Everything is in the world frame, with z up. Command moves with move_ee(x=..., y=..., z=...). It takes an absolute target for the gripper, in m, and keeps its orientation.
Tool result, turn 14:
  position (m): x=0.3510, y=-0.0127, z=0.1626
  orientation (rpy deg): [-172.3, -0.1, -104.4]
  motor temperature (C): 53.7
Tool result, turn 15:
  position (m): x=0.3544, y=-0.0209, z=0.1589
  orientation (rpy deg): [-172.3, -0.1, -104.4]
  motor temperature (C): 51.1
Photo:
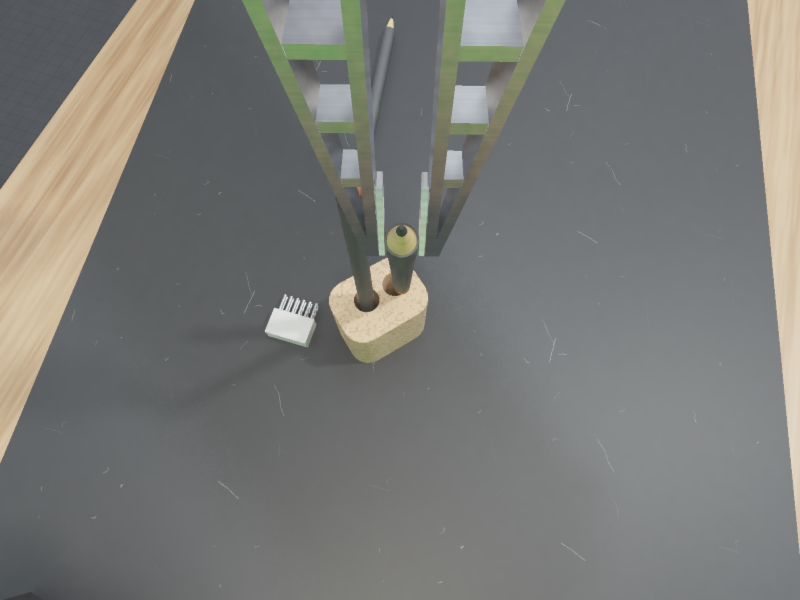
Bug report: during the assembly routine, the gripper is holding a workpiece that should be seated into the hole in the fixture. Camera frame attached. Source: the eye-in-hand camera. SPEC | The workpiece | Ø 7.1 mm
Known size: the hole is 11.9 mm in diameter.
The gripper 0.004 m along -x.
move_ee(x=0.3504, y=-0.0209, z=0.1589)
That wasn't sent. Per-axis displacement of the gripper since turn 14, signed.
x=0.0034, y=-0.0082, z=-0.0037
